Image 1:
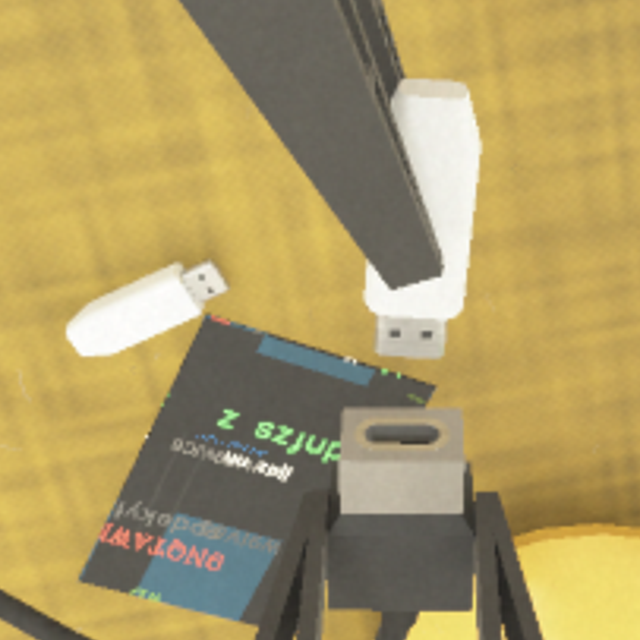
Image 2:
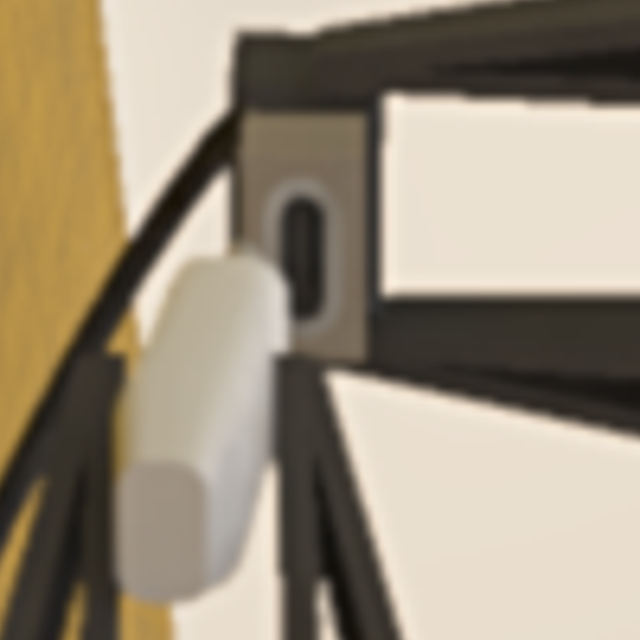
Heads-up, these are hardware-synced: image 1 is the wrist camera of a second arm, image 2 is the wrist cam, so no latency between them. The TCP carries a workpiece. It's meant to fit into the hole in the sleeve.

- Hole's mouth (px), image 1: (402, 434)
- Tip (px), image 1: (408, 351)
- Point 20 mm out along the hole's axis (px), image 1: (404, 295)
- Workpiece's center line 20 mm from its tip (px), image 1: (422, 200)
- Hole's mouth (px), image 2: (302, 258)
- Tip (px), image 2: (242, 304)
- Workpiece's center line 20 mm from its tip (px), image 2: (199, 427)
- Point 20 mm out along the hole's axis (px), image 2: (295, 392)
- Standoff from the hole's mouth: 0.0090 m
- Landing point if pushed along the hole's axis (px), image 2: (248, 248)
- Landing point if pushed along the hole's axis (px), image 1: (407, 411)

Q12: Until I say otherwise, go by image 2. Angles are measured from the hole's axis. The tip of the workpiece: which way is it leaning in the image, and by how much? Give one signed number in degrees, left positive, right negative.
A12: -5°

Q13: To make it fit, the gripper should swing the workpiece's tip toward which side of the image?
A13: Left

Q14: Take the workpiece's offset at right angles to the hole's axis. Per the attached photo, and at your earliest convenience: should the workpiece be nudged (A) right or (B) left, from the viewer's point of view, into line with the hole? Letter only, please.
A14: A

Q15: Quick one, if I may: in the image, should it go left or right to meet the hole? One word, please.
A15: right

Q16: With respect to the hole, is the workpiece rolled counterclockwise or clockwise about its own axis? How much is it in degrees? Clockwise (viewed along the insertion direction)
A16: 0°

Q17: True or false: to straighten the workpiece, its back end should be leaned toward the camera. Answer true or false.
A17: false

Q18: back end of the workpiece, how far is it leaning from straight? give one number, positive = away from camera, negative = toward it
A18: -4°

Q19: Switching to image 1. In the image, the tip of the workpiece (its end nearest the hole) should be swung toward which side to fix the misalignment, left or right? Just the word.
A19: right

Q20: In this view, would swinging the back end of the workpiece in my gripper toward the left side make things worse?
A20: No
